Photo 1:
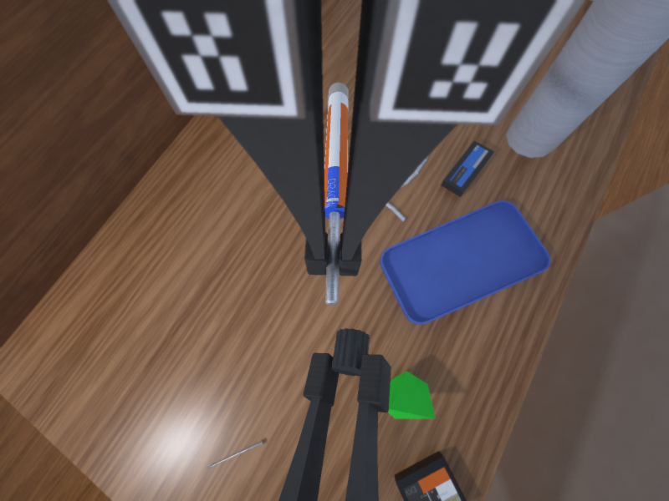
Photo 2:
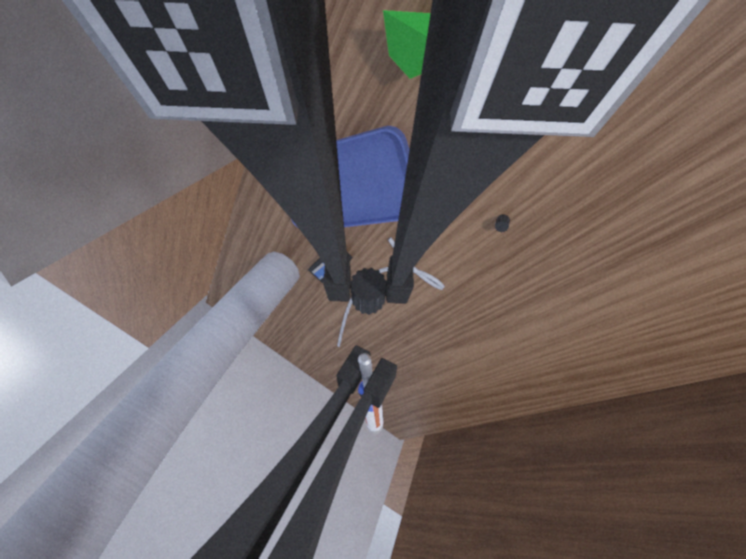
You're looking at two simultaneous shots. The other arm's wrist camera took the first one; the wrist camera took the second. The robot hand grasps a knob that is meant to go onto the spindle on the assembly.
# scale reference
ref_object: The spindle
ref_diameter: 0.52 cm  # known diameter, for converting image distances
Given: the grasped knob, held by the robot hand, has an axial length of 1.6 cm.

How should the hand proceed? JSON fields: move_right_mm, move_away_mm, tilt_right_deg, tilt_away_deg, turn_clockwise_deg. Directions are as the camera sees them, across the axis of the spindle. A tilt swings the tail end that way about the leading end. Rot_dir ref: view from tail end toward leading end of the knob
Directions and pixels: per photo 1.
{"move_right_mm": -9.2, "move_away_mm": -23.3, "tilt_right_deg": 7, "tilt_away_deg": 7, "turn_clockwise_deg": 0}
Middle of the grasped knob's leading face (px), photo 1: [352, 334]
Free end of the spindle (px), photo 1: [331, 304]
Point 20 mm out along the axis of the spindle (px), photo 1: [330, 357]
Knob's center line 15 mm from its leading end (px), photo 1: [349, 368]
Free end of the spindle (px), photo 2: [364, 358]
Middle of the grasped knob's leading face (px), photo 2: [368, 298]
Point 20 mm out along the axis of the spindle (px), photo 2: [361, 338]
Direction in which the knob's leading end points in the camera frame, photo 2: [-0.02, 0.43, 0.90]
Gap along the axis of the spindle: 6.4 mm
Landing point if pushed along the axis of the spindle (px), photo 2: [369, 306]
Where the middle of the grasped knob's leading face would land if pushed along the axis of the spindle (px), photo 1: [352, 320]
